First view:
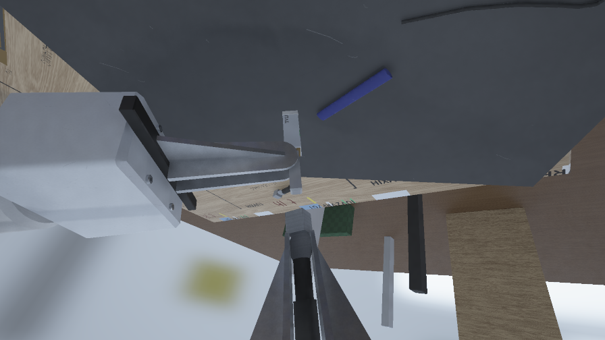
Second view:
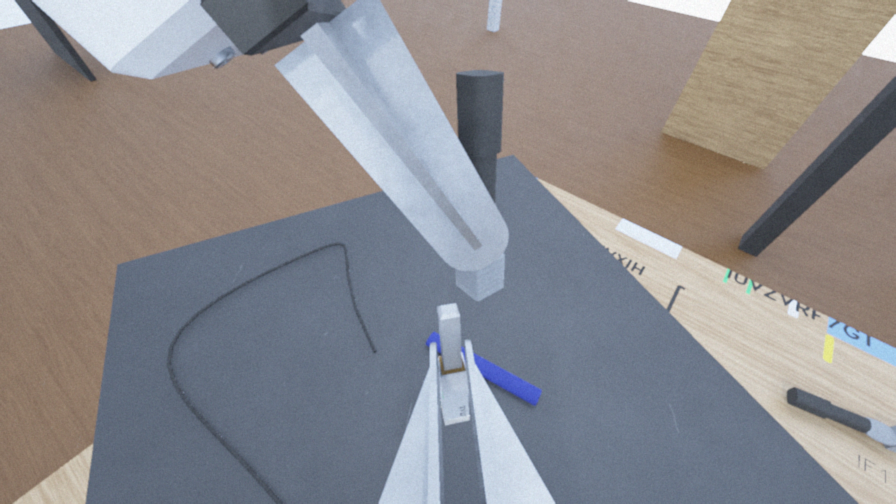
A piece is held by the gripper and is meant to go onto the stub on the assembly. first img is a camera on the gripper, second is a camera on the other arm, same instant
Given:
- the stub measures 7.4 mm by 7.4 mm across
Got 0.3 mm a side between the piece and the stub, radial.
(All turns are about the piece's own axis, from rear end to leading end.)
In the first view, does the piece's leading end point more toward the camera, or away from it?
away
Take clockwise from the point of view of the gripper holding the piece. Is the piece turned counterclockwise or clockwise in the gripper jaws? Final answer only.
counterclockwise
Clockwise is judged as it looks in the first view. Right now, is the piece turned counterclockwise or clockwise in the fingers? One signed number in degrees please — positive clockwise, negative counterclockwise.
-26
